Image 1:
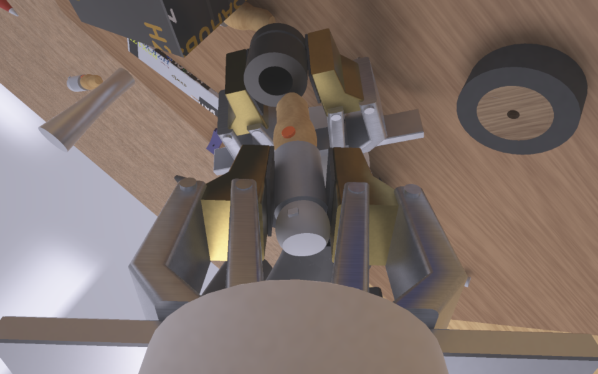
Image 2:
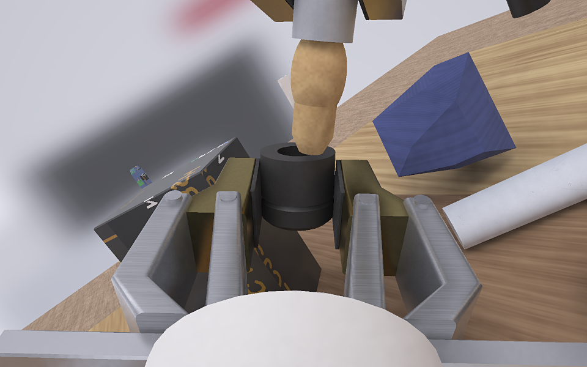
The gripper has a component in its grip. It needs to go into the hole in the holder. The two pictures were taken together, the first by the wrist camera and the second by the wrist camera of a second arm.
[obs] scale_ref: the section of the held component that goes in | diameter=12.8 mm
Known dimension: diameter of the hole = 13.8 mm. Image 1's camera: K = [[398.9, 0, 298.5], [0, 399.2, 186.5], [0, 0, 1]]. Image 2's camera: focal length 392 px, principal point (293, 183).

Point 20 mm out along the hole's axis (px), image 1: (272, 113)
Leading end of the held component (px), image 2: (310, 151)
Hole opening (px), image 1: (275, 81)
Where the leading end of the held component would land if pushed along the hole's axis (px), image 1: (291, 96)
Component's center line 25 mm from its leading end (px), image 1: (295, 142)
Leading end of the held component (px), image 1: (291, 100)
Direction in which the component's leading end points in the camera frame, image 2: [-0.08, 0.92, 0.37]
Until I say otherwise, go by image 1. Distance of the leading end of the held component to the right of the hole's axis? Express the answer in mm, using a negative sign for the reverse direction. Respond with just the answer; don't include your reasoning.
7.0
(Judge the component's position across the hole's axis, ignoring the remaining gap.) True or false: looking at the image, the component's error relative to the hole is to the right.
True
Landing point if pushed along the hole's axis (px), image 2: (310, 157)
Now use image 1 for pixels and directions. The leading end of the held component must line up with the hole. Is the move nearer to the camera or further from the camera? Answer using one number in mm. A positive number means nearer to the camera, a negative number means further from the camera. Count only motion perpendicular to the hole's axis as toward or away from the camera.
6.7
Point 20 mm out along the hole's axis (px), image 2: (297, 90)
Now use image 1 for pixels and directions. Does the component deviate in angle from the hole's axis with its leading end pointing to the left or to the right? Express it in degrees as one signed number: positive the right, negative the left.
-5
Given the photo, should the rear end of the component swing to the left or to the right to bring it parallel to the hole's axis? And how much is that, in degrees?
Left, 5 degrees
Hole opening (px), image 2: (297, 150)
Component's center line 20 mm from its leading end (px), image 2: (317, 86)
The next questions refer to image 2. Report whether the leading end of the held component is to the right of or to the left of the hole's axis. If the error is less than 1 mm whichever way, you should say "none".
Right
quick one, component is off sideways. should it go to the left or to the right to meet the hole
to the left
